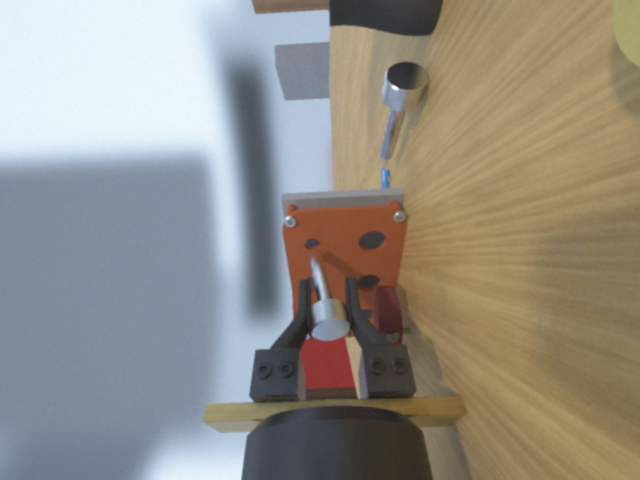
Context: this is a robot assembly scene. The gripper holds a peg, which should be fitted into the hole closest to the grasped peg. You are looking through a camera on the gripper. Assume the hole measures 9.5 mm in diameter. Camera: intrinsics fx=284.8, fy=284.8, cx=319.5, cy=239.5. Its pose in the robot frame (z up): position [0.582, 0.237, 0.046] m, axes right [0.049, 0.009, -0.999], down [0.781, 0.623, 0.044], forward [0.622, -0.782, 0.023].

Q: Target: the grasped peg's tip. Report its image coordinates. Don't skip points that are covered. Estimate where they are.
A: (315, 254)
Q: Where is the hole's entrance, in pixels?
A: (312, 244)
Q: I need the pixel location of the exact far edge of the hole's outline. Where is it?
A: (312, 250)
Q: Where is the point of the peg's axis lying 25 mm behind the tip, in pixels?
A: (322, 287)
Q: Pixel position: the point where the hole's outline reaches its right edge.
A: (320, 244)
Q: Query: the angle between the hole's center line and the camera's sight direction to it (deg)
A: 39
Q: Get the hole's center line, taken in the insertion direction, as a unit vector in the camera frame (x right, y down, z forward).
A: [-0.01, -0.62, 0.78]
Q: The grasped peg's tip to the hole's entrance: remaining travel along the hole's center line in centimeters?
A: 0.6 cm
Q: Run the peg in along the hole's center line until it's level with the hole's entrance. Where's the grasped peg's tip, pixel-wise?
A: (315, 248)
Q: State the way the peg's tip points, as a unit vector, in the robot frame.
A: [-0.03, -0.99, 0.15]
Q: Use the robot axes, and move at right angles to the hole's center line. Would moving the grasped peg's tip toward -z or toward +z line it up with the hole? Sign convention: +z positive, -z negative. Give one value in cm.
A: 0.2
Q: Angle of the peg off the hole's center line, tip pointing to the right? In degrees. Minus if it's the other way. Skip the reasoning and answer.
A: -9
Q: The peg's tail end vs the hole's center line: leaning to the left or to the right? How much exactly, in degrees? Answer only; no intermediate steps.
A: 9° right
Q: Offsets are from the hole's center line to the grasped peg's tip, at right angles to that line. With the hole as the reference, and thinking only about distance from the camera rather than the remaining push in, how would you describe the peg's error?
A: Further from the camera than the target
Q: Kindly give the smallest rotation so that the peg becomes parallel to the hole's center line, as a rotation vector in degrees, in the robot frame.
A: [8, 0, 2]
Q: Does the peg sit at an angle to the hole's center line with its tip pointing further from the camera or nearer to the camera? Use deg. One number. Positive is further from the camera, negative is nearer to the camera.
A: -1
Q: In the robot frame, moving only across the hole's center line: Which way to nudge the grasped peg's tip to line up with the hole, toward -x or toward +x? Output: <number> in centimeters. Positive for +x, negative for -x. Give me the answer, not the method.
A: -0.3
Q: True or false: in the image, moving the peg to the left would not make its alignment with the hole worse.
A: True
